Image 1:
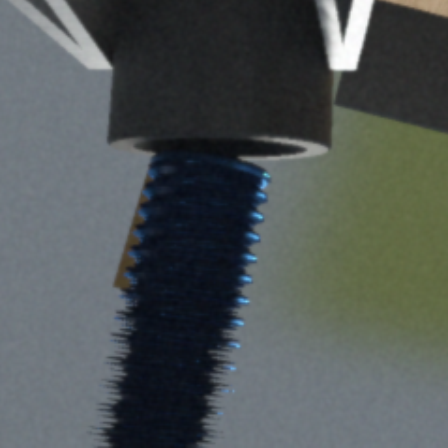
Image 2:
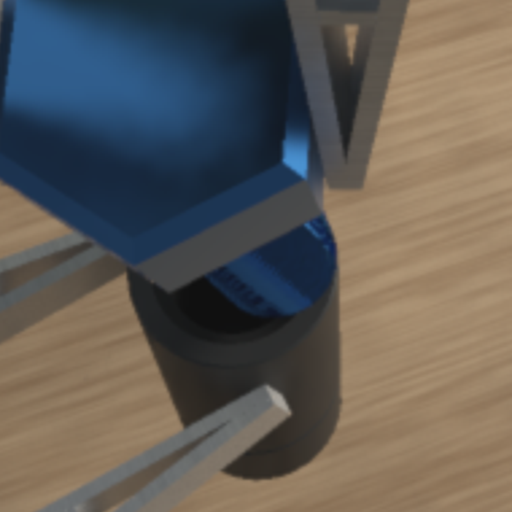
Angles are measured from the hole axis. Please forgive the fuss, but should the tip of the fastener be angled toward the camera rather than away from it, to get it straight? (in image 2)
Yes
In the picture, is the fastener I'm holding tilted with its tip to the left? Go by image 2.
No
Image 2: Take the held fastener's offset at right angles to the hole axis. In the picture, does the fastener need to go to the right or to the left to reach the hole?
It needs to go to the left.
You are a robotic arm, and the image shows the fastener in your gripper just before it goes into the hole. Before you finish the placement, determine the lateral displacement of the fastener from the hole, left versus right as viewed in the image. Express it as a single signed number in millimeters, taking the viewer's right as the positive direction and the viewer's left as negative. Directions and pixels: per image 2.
+6 mm
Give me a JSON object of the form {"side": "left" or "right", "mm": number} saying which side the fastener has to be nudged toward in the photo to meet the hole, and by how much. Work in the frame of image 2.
{"side": "left", "mm": 6}
